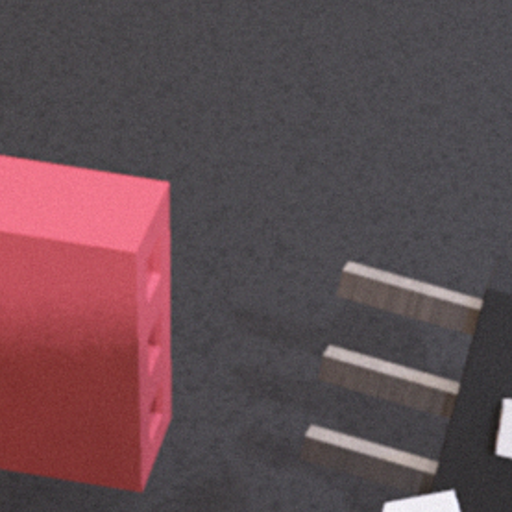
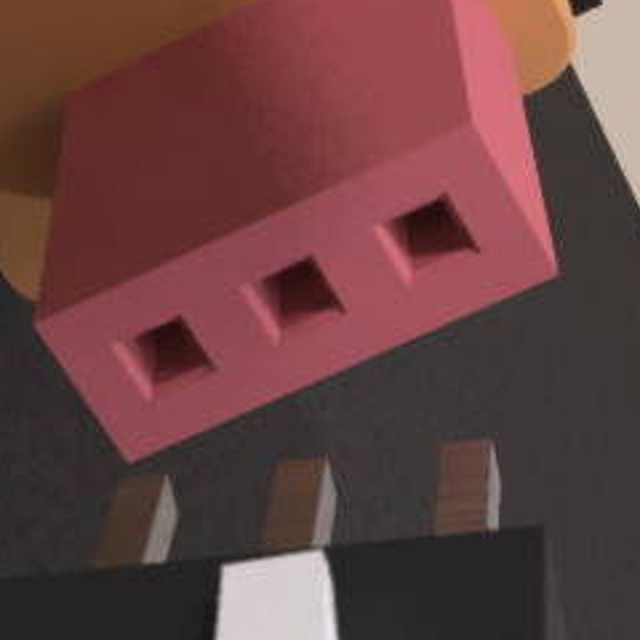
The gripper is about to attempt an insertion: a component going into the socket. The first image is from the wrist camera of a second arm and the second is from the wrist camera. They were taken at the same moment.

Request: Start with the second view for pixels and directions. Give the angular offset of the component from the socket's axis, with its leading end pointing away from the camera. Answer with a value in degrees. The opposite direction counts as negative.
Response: 4
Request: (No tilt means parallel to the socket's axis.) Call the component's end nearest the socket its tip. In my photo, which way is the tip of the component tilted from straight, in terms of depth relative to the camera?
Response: Away from the camera
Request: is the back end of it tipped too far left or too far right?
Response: left
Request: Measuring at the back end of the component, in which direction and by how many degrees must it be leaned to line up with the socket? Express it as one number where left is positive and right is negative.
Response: -6°
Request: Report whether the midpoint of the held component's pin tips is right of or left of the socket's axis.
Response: Right
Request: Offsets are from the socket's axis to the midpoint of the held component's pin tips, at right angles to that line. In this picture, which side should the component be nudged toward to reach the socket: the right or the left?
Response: It should be nudged toward the left.
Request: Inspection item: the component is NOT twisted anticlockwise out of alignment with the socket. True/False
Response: True
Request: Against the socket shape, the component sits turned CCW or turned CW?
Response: CW
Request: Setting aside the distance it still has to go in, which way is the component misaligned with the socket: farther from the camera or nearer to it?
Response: Farther
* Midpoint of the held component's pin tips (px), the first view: (323, 362)
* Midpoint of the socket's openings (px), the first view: (155, 343)
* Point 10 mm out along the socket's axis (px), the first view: (230, 355)
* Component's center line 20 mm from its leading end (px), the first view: (469, 405)
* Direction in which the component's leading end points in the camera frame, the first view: [-0.96, -0.28, 0.06]
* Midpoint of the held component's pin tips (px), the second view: (307, 479)
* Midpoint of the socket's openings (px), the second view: (293, 300)
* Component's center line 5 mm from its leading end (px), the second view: (300, 518)
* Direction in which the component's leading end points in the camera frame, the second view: [0.15, -0.40, 0.91]
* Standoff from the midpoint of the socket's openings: 22.1 mm
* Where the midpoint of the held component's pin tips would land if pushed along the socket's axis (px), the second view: (302, 315)
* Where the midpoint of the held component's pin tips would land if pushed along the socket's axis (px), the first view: (158, 335)
